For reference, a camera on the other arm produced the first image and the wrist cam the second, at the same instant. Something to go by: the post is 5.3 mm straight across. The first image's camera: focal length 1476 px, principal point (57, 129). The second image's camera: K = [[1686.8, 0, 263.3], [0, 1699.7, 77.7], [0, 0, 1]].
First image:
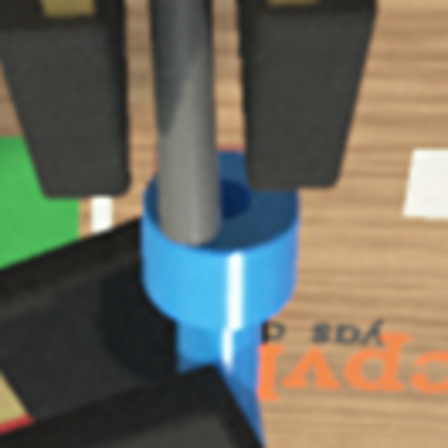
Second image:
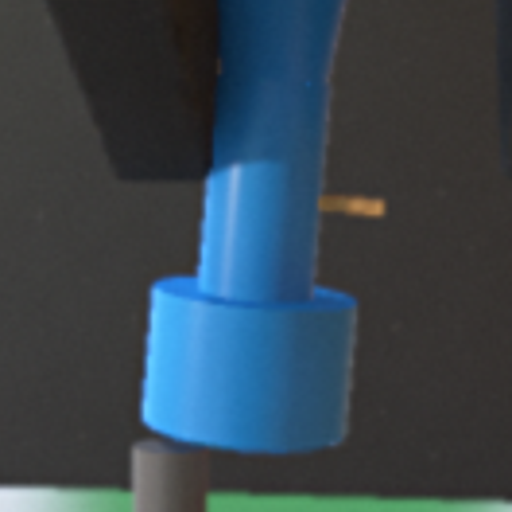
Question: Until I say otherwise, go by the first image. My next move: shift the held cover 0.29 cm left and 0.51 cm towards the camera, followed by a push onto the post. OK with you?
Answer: No. Tilt the held cover's tail end 5° towards the camera, pivoting on its leading end. Then make that move, and push it straight on.
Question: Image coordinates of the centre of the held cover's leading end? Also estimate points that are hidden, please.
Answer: (220, 198)
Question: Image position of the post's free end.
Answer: (190, 226)
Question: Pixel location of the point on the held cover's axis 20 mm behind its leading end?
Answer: (219, 347)
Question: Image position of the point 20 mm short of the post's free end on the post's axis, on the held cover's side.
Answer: (198, 390)
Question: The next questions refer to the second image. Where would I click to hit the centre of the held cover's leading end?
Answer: (244, 427)
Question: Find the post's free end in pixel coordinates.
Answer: (171, 445)
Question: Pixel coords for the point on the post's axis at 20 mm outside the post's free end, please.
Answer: (170, 161)
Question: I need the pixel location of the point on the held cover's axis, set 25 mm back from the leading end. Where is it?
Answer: (274, 81)
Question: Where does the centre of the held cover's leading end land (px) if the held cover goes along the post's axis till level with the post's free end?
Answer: (244, 438)
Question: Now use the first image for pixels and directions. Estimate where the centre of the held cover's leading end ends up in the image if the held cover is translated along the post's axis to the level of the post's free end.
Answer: (220, 191)
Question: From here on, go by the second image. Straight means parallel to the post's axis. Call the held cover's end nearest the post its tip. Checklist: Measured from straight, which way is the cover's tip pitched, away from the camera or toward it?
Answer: The tip is pitched 2° away from the camera.
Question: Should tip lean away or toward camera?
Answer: toward
